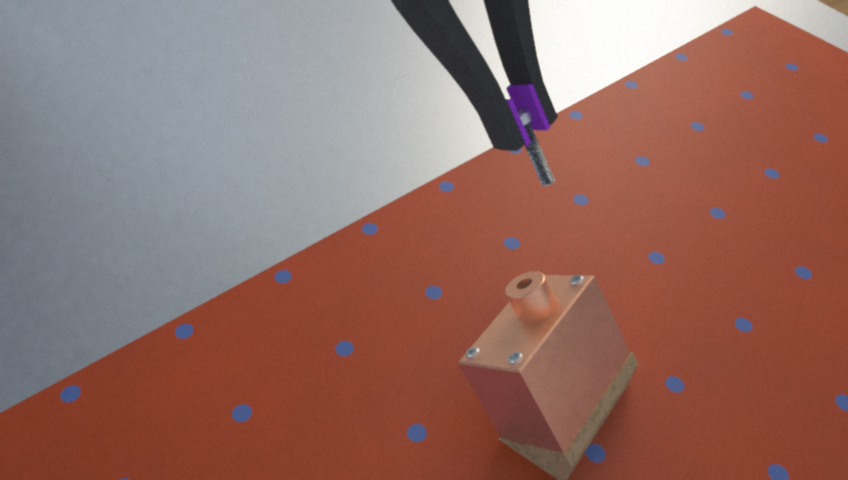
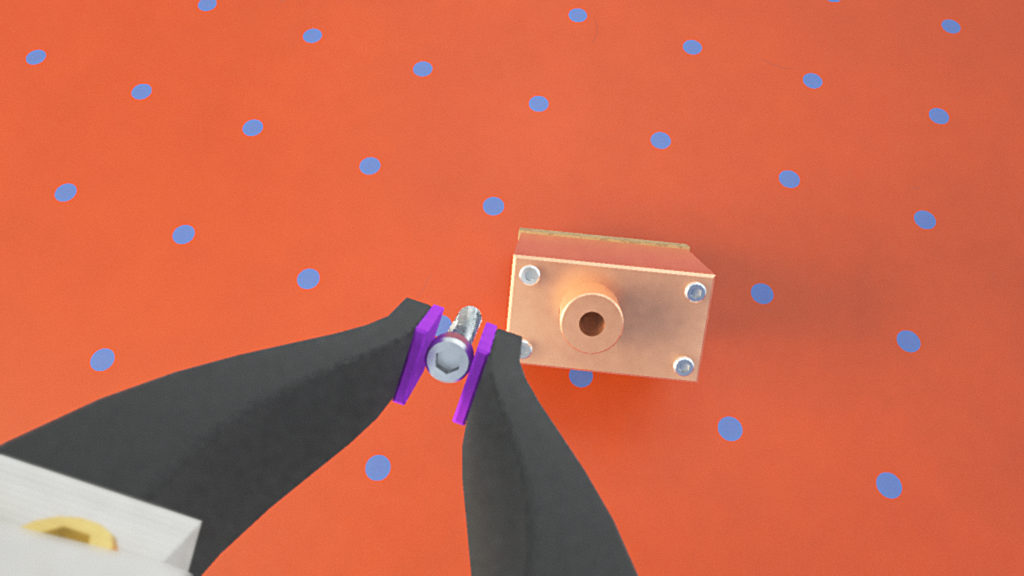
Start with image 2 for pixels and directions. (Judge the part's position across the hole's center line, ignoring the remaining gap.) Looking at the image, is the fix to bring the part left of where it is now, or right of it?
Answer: The fix is to bring it right.
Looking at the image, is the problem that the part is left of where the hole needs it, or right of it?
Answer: It's left of it.
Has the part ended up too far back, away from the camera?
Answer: No
